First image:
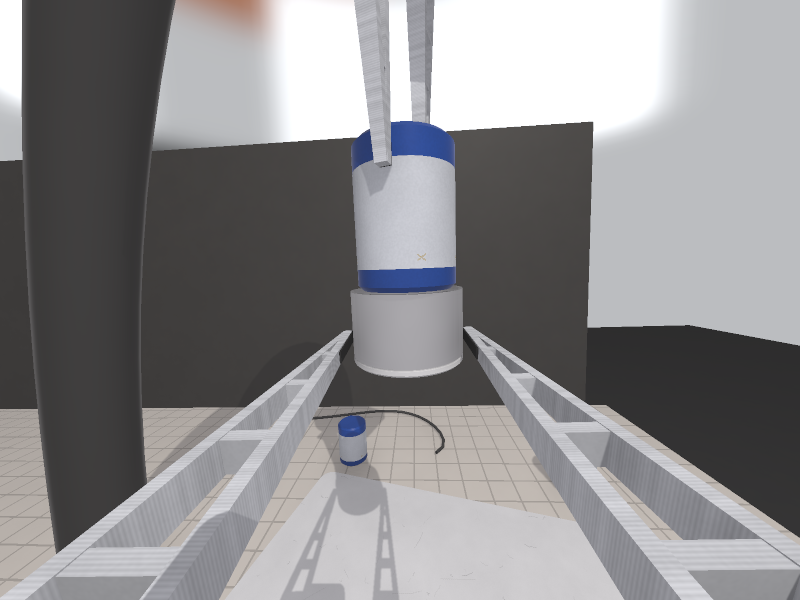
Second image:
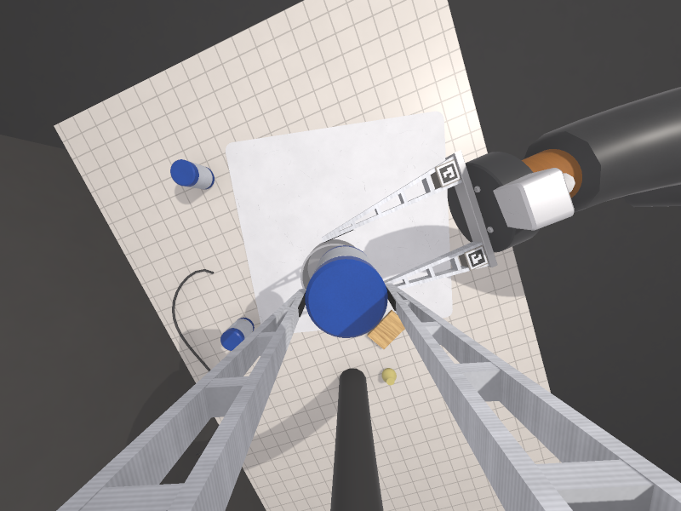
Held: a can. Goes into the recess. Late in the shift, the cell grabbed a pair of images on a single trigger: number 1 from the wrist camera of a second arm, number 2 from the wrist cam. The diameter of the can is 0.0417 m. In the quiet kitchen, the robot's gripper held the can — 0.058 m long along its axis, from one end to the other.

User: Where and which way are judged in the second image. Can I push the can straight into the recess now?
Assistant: Not yet. Shift the can 7.6 mm to the left and 3.8 mm toward the bottom of the picture. Then guide it straight in.
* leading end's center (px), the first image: (407, 288)
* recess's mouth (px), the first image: (406, 288)
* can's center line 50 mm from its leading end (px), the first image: (403, 167)
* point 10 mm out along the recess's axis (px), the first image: (405, 267)
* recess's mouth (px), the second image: (334, 277)
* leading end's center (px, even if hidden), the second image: (344, 272)
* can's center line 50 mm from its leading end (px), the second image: (346, 295)
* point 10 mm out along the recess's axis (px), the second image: (334, 281)
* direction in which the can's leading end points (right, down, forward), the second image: [0.00, -0.17, 0.99]
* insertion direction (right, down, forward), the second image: [0.00, -0.17, 0.99]
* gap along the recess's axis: 0.9 mm
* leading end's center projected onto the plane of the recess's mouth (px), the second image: (344, 272)
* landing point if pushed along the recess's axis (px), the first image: (407, 290)
